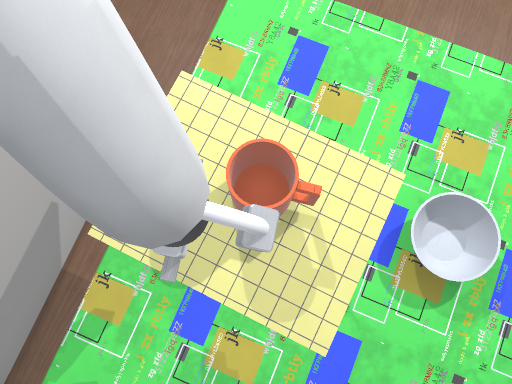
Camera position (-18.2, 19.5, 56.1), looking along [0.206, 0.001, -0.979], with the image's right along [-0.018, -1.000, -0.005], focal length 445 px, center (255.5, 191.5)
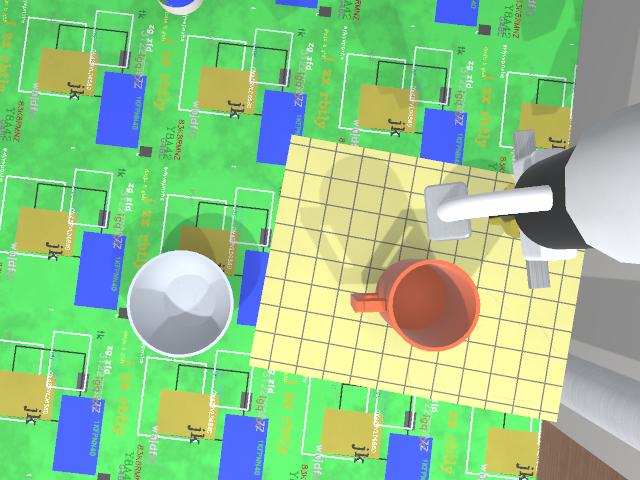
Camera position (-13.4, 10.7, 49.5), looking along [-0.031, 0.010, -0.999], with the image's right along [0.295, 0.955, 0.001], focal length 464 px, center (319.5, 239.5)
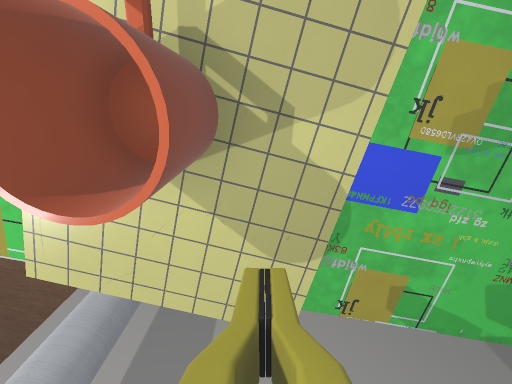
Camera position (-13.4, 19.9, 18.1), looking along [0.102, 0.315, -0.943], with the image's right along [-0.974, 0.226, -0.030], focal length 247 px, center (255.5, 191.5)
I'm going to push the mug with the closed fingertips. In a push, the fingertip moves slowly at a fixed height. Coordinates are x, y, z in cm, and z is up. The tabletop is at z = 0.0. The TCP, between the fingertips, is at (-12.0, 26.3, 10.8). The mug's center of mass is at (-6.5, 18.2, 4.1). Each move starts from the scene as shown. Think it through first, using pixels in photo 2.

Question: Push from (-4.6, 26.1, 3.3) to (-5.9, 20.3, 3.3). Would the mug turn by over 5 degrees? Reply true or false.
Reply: Center of mass: (414, 299)
Path: (494, 293) to (435, 297)
Looking along the push, its line passes 0.1 cm left of the center of mass.
That leaves almost no lever to turn it.
Answer: false

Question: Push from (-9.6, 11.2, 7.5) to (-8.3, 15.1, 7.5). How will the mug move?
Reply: Center of mass: (414, 299)
Path: (338, 293) to (382, 294)
Looking along the push, its line passes 0.7 cm left of the center of mass.
The fingertip meets that side 62° from head-on, so it slides along it, and the force ends up near the center of mass.
Answer: It slides along with almost no turn.

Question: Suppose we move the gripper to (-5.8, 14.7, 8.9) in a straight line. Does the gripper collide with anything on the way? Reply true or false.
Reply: Path of the gripper's tip: (502, 215) to (389, 324)
Height above the table: 10.8 cm to 8.9 cm
After 11.4 cm, a finger hits the mug at (394, 318).
Answer: true

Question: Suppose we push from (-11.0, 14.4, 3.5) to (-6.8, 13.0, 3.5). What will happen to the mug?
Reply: Center of mass: (414, 299)
Path: (363, 266) to (361, 311)
Looking along the push, its line passes 5.0 cm right of the center of mass.
Pushing on the right turns it counterclockwise.
Answer: It slides, and turns counterclockwise by about 35° (seen from above).

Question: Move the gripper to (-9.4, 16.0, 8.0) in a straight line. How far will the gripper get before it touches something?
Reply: Path of the gripper's tip: (502, 215) to (389, 280)
Height above the table: 10.8 cm to 8.0 cm
After 5.8 cm, a finger hits the mug at (430, 260).
Answer: About 5.8 cm

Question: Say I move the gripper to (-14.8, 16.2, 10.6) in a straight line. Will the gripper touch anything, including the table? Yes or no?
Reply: Path of the gripper's tip: (502, 215) to (377, 218)
Height above the table: 10.8 cm to 10.6 cm
Nothing is in the way.
Answer: No
